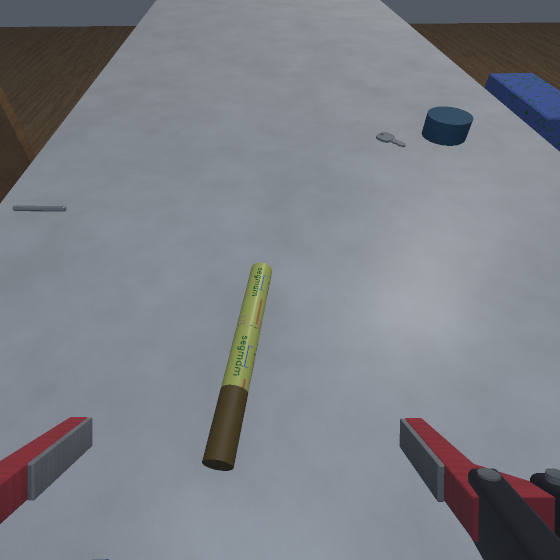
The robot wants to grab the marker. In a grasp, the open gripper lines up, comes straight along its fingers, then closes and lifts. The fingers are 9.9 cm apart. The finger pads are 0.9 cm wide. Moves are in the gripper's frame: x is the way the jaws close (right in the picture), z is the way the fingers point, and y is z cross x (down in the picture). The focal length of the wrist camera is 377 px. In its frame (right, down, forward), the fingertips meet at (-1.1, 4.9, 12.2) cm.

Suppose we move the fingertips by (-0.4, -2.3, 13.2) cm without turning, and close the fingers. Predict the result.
It's held firmly, and lifts cleanly.

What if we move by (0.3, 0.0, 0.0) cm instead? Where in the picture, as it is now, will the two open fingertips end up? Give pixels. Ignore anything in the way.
(101, 431) and (408, 432)

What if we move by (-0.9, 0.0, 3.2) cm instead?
(109, 398) and (352, 399)

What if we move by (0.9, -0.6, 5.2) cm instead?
(167, 371) and (382, 372)

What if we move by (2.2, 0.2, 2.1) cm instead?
(178, 414) and (439, 415)

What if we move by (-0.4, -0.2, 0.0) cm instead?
(81, 424) and (387, 425)
